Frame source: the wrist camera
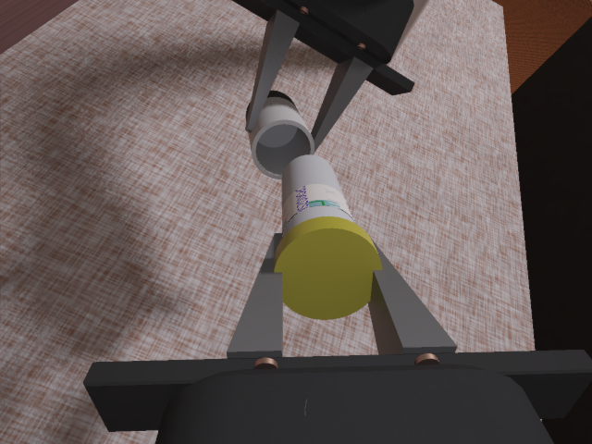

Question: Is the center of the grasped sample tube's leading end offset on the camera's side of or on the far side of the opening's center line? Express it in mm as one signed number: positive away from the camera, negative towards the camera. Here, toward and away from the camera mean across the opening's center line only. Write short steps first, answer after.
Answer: Tip at (308, 180), opening at (283, 151)
Gap along the axis ≈ 10.0 mm
Pushed straight in, it lands at (304, 171)
Its miss has a component of 27.1 px away from the camera
Scale that way ≈ 1.74 px/mm
Offset = 27.1 / 1.74 = 15.6 mm
=> 15.6

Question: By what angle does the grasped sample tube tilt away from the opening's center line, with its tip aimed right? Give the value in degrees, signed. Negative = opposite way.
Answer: 4

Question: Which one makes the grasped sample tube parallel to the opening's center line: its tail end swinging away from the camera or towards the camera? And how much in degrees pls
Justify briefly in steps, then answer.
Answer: If it were straight, the grasped sample tube would be seen about 30° from end-on
It's seen about 20° from end-on
Its tail end leans 30 - 20 = 10° towards the camera, so its tip points away from the camera
=> 10° away
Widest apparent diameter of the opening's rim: 55 px
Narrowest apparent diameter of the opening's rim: 51 px
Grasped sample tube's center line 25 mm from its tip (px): (312, 198)
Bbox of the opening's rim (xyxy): [255, 124, 310, 175]
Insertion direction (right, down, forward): [-0.16, -0.55, 0.82]
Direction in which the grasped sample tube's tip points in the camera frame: [-0.04, -0.43, 0.90]
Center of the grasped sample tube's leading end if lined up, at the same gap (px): (286, 159)
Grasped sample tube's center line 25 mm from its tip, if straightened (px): (318, 205)
